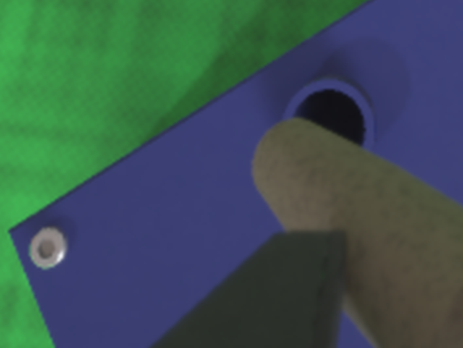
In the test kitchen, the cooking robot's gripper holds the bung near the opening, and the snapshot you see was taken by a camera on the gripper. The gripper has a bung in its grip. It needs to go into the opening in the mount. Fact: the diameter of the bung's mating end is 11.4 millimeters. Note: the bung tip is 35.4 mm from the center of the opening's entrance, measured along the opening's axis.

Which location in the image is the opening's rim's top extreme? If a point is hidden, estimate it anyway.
(328,89)
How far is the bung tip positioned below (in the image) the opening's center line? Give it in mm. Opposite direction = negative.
-3.4
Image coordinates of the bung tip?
(290,160)
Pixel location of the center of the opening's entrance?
(327,130)
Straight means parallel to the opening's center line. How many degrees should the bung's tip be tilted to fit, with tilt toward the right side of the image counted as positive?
29°
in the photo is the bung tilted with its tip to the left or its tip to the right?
left
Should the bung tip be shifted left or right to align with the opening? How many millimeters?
0.0 mm
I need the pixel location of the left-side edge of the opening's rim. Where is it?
(289,130)
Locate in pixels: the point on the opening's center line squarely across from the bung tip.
(288,194)
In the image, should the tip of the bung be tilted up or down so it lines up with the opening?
down
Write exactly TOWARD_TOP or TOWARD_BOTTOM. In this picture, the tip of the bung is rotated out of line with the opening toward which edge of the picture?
TOWARD_TOP
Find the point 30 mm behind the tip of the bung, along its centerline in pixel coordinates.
(414,269)
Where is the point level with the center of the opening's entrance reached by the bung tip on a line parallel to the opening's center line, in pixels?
(328,106)
